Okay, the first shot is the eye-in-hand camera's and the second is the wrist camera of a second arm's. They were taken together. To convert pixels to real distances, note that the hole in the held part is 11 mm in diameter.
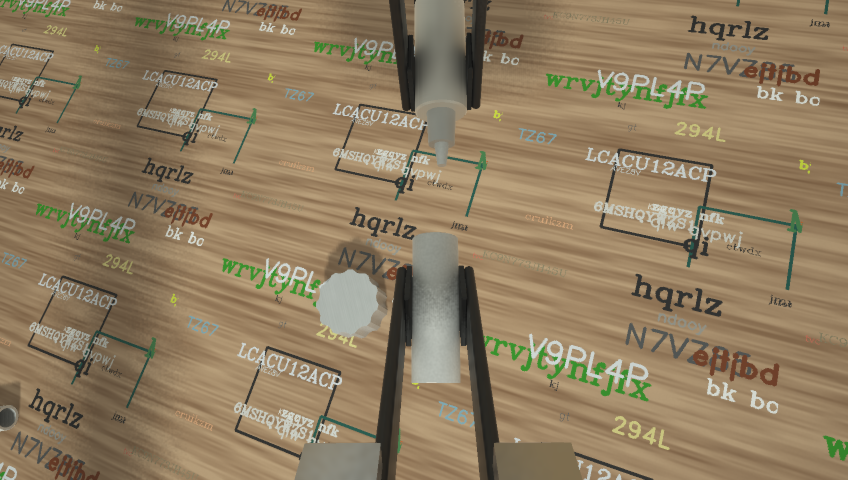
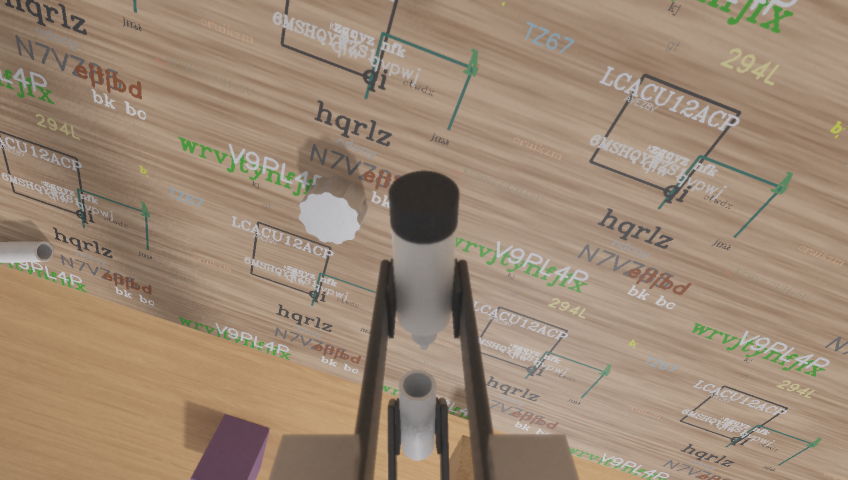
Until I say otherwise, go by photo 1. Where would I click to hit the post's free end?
[441, 165]

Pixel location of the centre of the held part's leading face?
[435, 238]

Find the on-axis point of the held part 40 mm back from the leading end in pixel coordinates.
[435, 369]

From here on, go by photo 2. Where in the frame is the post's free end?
[424, 346]

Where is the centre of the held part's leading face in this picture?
[417, 384]

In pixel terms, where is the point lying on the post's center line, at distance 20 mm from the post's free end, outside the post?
[424, 376]

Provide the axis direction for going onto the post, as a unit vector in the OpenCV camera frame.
[0.00, -0.71, -0.70]

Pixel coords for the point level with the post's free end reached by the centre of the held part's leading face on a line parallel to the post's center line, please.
[416, 348]

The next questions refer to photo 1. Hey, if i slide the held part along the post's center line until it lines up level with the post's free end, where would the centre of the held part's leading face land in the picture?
[434, 164]

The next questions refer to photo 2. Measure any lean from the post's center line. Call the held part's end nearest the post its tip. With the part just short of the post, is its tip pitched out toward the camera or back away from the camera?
Back away from the camera

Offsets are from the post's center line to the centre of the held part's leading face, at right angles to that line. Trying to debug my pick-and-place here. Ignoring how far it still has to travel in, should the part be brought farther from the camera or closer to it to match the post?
Farther

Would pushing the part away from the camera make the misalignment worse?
No
